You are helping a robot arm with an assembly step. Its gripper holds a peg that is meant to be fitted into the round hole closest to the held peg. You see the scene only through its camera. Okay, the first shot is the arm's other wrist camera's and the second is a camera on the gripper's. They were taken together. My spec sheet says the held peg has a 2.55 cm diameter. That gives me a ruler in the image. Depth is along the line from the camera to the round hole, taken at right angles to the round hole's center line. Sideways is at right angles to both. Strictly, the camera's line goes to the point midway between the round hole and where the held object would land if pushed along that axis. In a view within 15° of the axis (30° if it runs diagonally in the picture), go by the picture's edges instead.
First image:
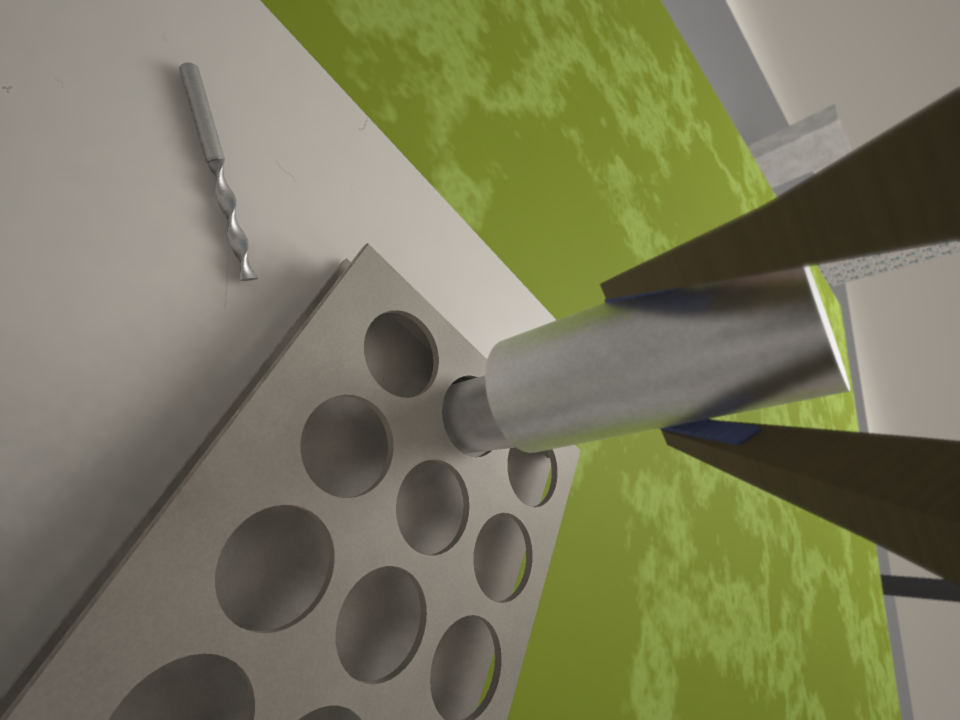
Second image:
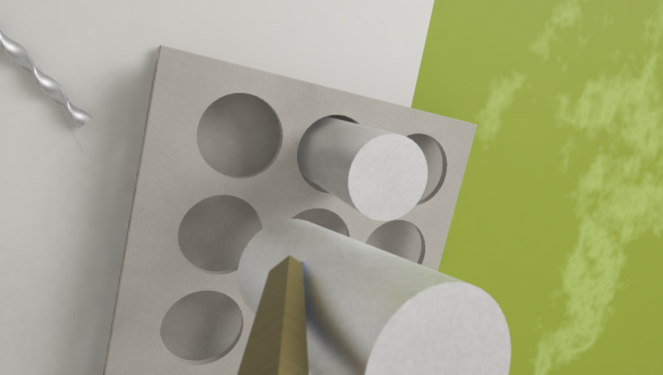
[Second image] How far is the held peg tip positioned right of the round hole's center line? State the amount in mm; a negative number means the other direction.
10.9
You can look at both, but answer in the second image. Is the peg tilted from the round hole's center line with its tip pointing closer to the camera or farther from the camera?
Farther
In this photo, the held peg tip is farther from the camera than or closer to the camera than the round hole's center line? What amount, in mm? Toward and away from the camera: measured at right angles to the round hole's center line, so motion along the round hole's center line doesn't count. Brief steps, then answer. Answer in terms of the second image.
The second image: tip at [289, 271], round hole at [221, 235]
The first image: tip at [522, 394], round hole at [350, 445]
Let g be the gap along the axis, d the offset away from the second image's camera, and s the offset to the right in the second image
s ≈ 10.9 mm
In the second image it looks 14.9 mm out along the axis: 0.35 g + 0.93 d - 0.09 s = 14.9
In the first image it looks 37.5 mm out along the axis: 0.48 g - 0.03 d + 0.87 s = 37.5
Solving: g = 58.1 mm, d = -4.8 mm
So: Closer, 4.8 mm
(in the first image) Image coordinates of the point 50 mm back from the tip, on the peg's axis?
[775, 323]
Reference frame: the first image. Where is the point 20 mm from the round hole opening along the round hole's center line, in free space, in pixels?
[388, 438]
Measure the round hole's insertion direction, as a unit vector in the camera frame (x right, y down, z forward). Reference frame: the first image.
[-0.68, 0.21, 0.70]
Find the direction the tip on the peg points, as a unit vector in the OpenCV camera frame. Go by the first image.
[-0.76, 0.27, 0.59]
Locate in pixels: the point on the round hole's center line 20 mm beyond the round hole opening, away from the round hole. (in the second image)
[231, 255]
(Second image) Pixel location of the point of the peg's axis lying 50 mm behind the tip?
[414, 354]
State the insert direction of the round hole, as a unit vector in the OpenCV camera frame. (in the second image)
[-0.35, -0.22, 0.91]
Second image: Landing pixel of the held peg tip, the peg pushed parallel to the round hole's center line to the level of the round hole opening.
[242, 208]
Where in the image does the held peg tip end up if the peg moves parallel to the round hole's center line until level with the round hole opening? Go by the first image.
[381, 425]
